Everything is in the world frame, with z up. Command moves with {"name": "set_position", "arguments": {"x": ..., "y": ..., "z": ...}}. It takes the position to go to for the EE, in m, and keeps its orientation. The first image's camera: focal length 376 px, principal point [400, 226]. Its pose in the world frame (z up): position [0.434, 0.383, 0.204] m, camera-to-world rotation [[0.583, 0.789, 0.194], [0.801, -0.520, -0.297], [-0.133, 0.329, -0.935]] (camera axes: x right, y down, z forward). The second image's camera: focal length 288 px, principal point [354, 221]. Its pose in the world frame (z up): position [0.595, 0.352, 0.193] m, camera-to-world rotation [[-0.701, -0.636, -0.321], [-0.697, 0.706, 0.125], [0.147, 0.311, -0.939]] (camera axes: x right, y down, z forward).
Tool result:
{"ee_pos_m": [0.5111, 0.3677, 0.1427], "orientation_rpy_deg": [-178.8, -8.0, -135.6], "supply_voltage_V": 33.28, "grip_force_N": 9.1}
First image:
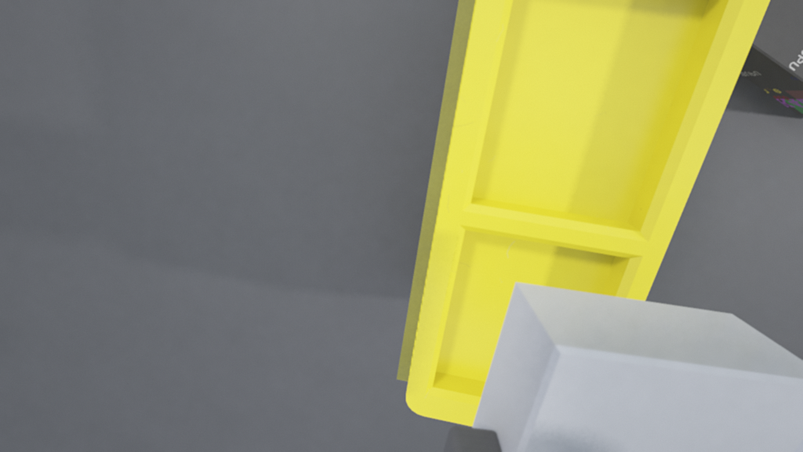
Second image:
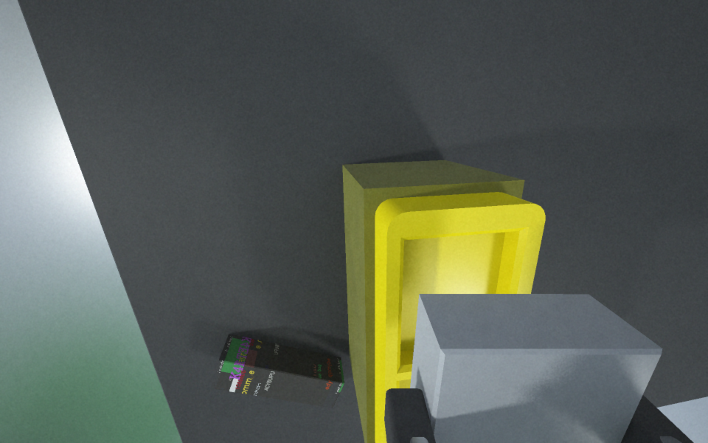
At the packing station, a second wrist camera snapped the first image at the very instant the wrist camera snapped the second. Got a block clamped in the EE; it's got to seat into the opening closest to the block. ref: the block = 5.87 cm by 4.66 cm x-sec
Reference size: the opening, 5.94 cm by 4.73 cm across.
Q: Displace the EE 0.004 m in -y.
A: {"name": "set_position", "arguments": {"x": 0.5111, "y": 0.3637, "z": 0.1427}}
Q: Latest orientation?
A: [-178.8, -8.0, -135.6]
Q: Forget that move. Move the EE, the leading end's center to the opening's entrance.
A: {"name": "set_position", "arguments": {"x": 0.5086, "y": 0.3605, "z": 0.1119}}
